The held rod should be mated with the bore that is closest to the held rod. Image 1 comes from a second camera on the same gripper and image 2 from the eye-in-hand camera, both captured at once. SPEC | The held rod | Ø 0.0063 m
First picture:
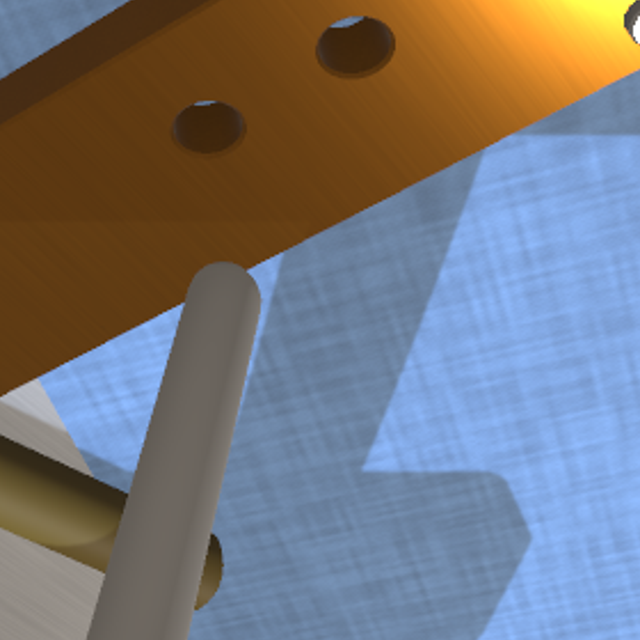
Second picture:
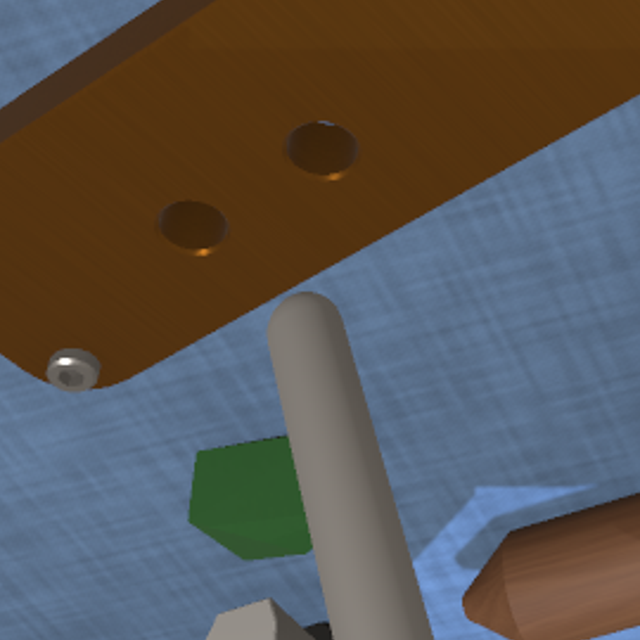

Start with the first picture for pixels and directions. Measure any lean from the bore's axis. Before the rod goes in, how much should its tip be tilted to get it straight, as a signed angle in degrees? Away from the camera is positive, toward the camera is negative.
-3°
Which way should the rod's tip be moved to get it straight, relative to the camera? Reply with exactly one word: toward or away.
toward
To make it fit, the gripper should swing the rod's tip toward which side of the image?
Left
